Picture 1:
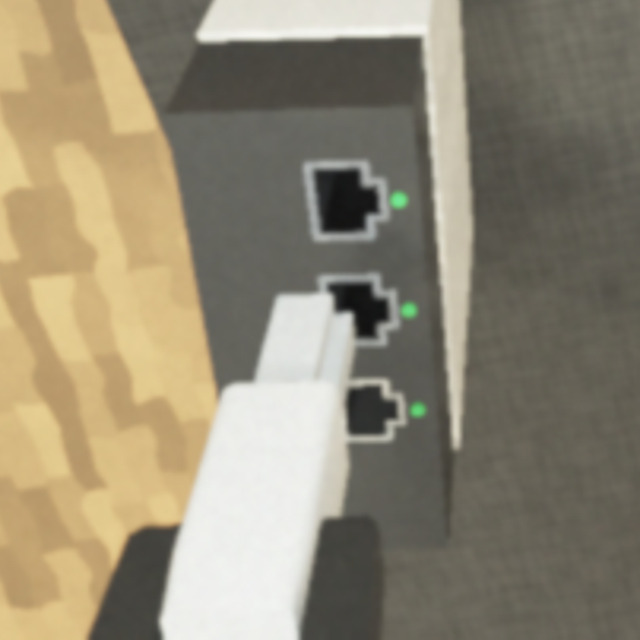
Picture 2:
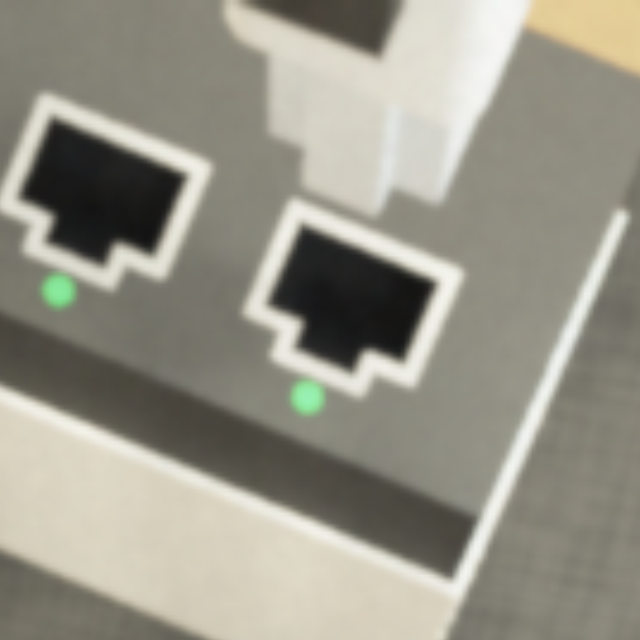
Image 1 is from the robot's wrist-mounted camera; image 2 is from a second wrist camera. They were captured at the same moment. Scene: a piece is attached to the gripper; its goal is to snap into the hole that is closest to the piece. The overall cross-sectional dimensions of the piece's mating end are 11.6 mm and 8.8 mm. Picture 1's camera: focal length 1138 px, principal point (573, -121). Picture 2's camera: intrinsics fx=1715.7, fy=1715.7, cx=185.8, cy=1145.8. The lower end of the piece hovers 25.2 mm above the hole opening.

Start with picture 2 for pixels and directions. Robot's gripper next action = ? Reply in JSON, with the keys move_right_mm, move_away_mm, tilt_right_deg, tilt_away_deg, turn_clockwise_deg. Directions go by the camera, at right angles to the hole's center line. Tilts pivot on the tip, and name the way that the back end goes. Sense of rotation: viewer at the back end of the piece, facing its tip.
{"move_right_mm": -0.2, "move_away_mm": 0.0, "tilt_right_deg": 0, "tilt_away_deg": 0, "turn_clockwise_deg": 0}
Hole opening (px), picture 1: (340, 201)
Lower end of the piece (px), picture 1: (309, 329)
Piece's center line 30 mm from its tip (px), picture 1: (259, 549)
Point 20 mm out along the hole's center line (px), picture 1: (317, 300)
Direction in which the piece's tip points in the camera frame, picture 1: [-0.04, -0.40, 0.92]
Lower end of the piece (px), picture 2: (374, 120)
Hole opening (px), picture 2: (352, 293)
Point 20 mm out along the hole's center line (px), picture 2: (366, 162)
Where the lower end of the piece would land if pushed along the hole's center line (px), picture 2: (355, 293)
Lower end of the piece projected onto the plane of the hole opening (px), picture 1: (339, 199)
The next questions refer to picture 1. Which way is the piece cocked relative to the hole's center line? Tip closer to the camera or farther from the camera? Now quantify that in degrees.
0°
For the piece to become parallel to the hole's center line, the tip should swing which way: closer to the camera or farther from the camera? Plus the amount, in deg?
0°
